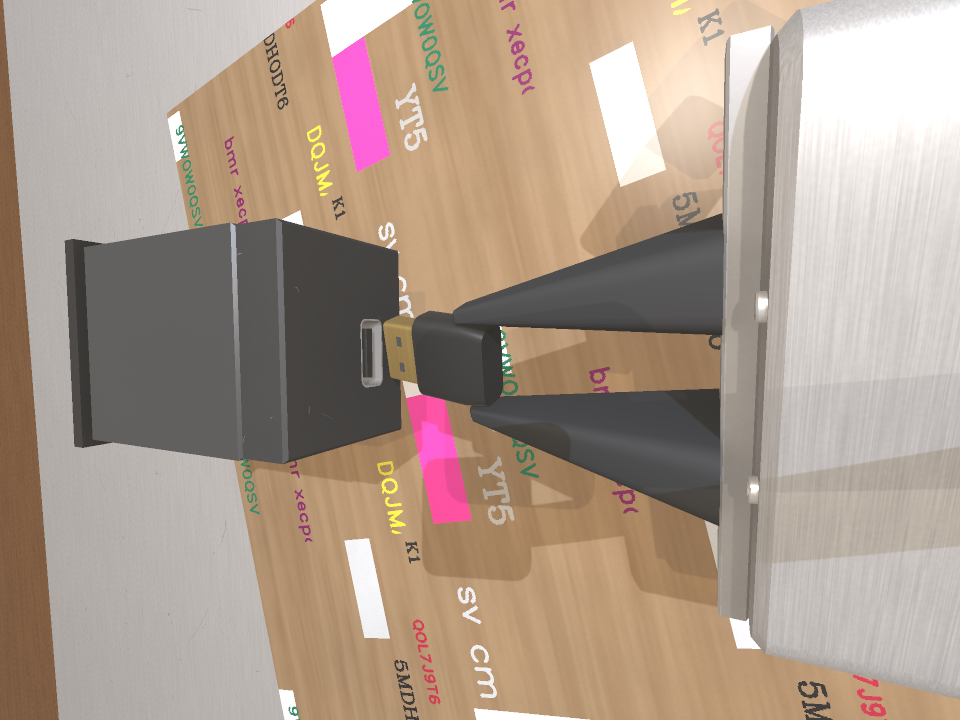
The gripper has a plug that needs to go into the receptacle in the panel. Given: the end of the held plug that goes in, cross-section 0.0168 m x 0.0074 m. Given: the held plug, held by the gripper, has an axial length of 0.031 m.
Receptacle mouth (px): (372, 352)
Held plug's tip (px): (394, 346)
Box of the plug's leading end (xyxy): [381, 314, 406, 379]
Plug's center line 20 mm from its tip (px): (454, 358)
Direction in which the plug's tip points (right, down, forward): [-0.85, -0.16, 0.50]
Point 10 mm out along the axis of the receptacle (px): (402, 353)
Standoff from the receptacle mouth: 4.0 mm
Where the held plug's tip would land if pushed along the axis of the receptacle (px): (383, 347)

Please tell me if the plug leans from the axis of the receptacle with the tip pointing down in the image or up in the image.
Up

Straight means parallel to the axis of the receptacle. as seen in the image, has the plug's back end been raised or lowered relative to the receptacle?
it's been lowered.

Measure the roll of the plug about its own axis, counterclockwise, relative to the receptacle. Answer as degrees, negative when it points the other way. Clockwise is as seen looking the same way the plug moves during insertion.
20

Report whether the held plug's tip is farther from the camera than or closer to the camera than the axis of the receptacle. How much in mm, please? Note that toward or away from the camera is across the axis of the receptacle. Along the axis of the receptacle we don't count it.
5.0 mm farther

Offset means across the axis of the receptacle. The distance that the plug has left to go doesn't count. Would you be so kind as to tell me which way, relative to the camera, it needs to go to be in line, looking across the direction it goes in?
Toward the camera

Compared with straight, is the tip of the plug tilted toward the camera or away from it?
The tip is tilted 4° away from the camera.

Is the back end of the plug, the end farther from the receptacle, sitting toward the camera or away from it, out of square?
Toward the camera
